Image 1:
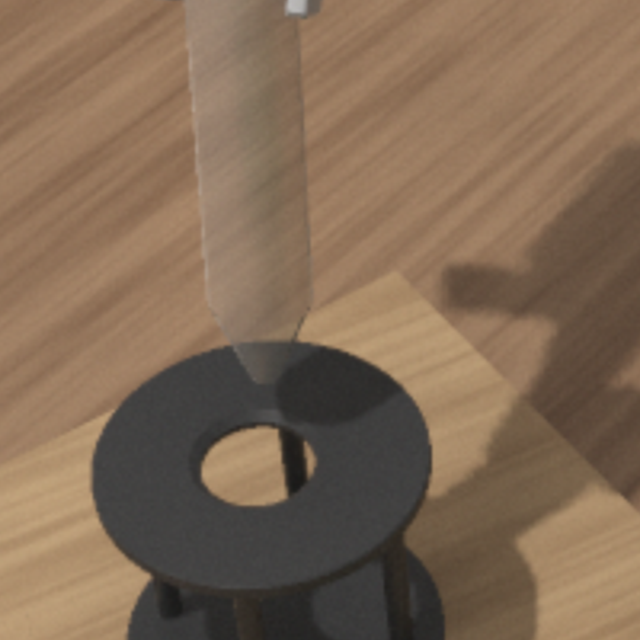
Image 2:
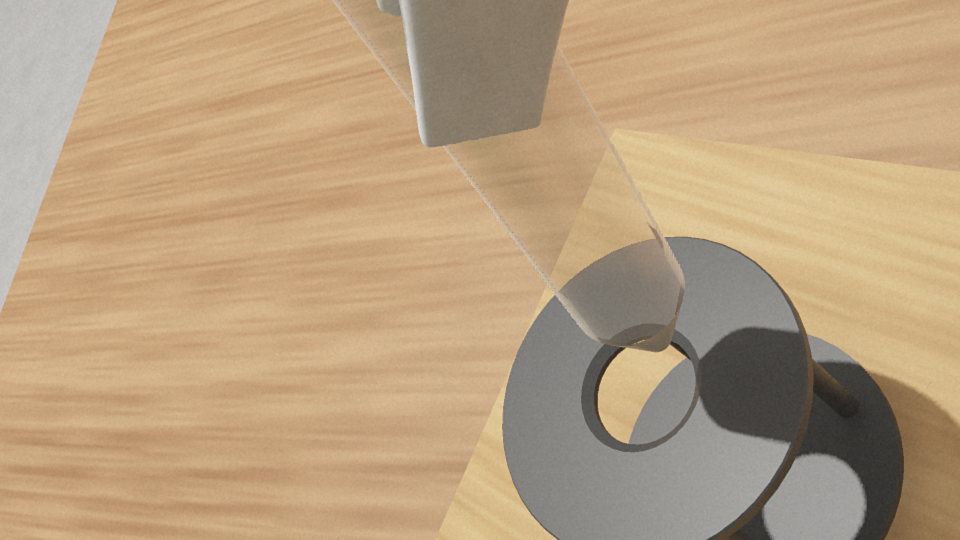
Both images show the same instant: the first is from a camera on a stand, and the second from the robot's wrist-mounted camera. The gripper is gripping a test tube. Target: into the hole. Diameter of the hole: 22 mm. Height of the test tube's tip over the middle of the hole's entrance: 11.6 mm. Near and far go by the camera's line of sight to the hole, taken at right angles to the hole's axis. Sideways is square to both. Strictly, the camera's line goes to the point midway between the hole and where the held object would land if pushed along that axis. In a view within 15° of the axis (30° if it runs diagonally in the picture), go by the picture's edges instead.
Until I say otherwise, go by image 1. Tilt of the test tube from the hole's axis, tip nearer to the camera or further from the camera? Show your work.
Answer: If it were straight, the test tube would be seen about 45° from end-on
It's seen about 56° from end-on
Its tail end leans 56 - 45 = 11° further from the camera, so its tip points nearer to the camera
So: Nearer

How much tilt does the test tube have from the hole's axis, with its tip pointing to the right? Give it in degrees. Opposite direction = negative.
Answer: -3

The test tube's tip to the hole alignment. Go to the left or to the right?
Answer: Left

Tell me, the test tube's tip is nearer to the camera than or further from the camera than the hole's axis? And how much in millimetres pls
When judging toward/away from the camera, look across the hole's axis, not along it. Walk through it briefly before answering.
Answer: Image 1: tip at (265, 377), hole at (257, 458)
Image 2: tip at (658, 340), hole at (639, 386)
Let g be the gap along the axis, d the offset away from image 1's camera, and s the offset to the right in image 1
s ≈ 3.7 mm
In image 1 it looks 15.1 mm out along the axis: 0.69 g + 0.73 d = 15.1
In image 2 it looks -8.8 mm across the axis (down is positive): -0.98 d + 0.21 s = -8.8
Solving: g = 11.5 mm, d = 9.8 mm
So: 9.8 mm further
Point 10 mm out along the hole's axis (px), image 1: (251, 422)
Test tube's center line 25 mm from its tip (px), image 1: (258, 266)
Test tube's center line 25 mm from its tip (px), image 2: (613, 272)
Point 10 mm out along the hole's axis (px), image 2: (613, 369)
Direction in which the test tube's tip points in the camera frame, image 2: [0.41, 0.49, 0.76]
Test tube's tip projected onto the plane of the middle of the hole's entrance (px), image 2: (686, 361)
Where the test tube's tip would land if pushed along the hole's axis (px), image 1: (271, 418)

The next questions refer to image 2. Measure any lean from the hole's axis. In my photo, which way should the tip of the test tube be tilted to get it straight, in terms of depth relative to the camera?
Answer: Toward the camera

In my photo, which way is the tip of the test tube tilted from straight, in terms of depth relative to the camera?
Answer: Away from the camera

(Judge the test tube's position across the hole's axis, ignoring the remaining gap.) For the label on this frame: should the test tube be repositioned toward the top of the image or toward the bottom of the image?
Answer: Bottom
